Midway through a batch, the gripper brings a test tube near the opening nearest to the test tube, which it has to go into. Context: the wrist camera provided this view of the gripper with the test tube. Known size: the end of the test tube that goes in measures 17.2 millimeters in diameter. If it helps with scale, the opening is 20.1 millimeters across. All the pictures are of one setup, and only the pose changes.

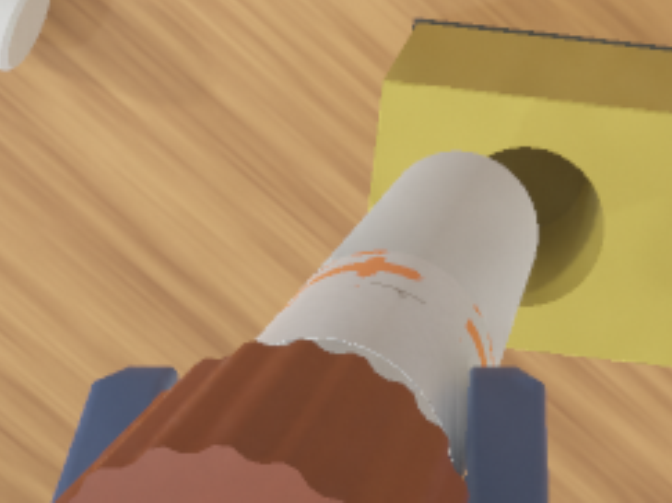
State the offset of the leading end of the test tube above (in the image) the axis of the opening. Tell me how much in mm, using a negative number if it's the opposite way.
6.0
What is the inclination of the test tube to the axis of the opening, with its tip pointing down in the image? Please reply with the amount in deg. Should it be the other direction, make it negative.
0
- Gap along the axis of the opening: 22.6 mm

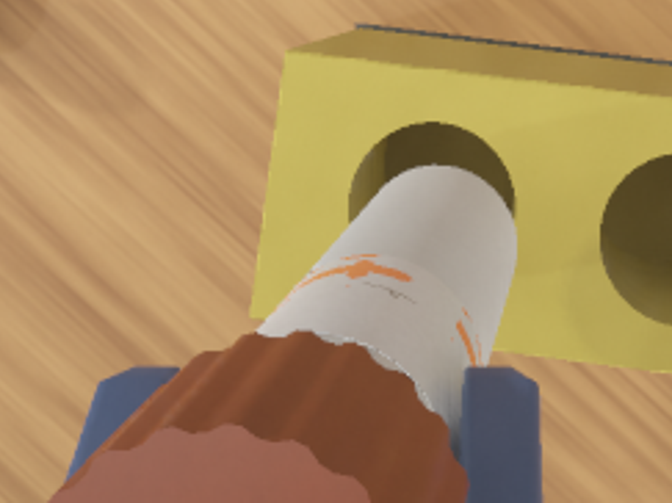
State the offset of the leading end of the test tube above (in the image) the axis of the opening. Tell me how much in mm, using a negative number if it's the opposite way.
-1.4
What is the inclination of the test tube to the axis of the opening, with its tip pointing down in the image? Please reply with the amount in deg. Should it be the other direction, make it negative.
-2
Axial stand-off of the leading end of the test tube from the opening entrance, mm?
Hard to tell when looking along the axis: probably 1 to 17 mm. A side view would settle it.

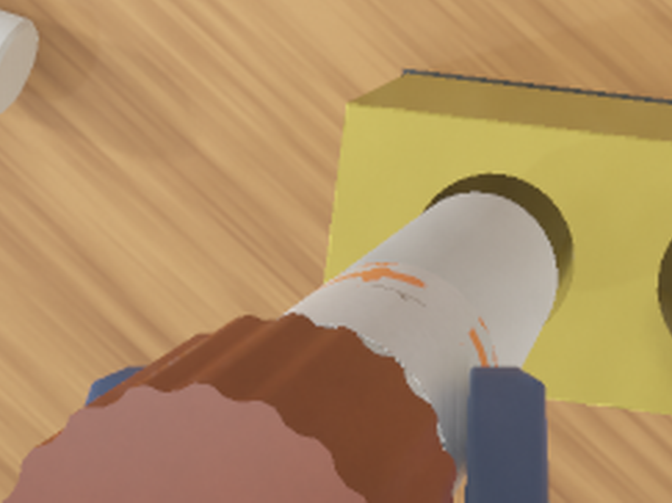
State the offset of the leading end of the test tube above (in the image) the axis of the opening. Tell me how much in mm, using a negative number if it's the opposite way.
1.8
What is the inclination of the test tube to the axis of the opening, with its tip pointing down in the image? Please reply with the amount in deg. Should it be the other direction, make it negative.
0
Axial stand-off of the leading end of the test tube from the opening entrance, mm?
Hard to tell when looking along the axis: probably 4 to 21 mm. A side view would settle it.

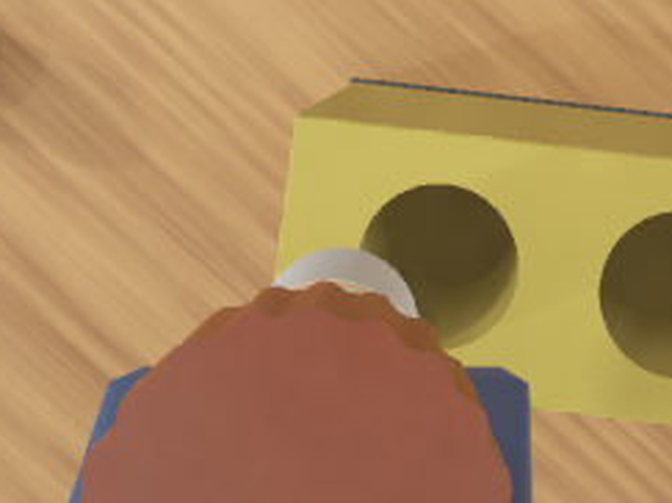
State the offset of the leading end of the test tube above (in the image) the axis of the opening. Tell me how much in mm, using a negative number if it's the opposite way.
-2.5
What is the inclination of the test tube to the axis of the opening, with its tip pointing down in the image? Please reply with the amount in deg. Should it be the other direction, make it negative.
7
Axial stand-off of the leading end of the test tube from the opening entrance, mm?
Hard to tell when looking along the axis: probably 8 to 25 mm. A side view would settle it.
